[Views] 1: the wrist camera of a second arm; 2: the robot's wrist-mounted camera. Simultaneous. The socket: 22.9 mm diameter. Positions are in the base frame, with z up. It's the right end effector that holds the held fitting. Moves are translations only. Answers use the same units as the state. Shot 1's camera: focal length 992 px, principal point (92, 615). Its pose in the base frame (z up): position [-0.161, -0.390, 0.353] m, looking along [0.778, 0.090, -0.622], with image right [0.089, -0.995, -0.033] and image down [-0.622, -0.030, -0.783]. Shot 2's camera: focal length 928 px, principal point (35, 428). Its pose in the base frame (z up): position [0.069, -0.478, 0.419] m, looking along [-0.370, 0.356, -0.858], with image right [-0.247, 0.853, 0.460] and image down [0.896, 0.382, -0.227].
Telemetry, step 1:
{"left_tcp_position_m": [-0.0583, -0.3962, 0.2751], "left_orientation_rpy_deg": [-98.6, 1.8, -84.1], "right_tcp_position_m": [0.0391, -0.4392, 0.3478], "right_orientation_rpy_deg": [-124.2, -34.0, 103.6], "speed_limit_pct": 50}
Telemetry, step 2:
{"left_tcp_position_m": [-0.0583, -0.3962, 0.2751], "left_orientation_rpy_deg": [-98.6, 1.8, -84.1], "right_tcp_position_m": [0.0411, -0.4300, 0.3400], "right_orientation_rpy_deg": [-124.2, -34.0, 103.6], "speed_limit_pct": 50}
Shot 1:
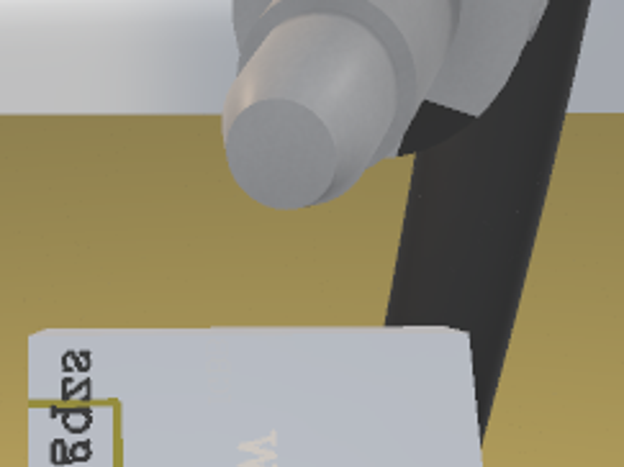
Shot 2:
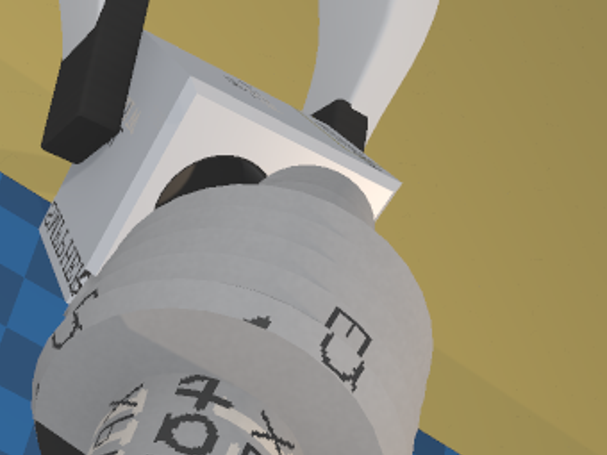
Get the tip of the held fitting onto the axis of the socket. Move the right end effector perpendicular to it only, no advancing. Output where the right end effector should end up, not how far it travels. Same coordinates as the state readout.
[0.0496, -0.4299, 0.3294]
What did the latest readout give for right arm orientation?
[-124.2, -34.0, 103.6]
